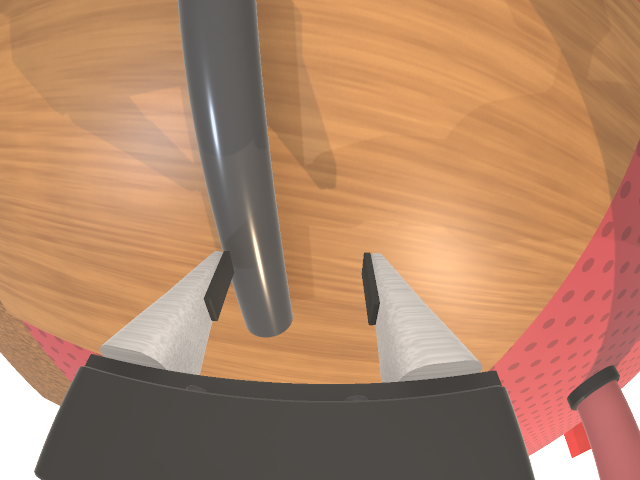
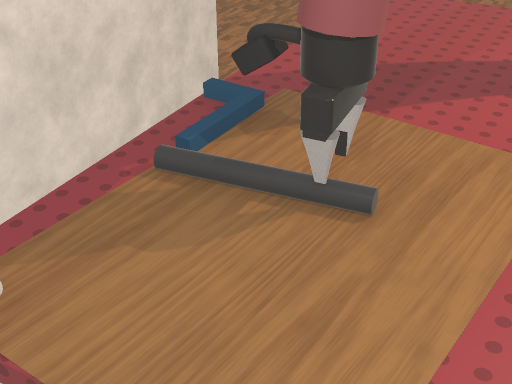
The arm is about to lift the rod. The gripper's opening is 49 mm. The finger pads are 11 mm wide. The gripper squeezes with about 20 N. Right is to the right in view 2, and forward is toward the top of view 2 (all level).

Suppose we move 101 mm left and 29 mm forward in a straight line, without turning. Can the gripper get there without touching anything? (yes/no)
yes
